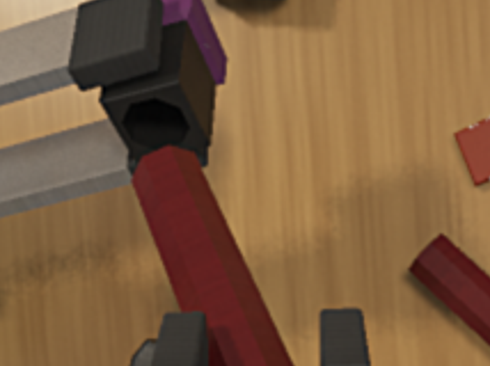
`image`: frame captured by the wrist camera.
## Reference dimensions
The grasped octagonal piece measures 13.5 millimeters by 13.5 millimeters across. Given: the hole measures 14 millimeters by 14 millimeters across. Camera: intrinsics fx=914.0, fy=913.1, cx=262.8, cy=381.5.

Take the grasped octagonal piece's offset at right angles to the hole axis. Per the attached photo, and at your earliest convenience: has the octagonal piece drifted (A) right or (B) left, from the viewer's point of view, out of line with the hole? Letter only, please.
A
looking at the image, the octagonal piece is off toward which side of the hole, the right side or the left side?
the right side
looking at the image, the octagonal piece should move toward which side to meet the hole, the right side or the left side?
the left side
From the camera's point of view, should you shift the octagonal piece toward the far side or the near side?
The far side
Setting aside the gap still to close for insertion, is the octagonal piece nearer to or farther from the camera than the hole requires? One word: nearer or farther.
nearer
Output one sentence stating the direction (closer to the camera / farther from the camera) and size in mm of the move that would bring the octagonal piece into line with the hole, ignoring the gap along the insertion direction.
Move it 9 mm farther from the camera.
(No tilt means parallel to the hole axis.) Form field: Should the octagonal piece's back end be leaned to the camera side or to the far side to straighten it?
The back end should be leaned 11° to the far side.
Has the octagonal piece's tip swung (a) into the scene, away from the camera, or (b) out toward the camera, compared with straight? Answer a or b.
a
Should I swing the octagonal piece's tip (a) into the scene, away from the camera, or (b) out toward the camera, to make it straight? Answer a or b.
b
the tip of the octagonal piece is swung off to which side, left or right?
left
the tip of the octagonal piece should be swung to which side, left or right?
right
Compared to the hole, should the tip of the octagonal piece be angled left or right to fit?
Right.
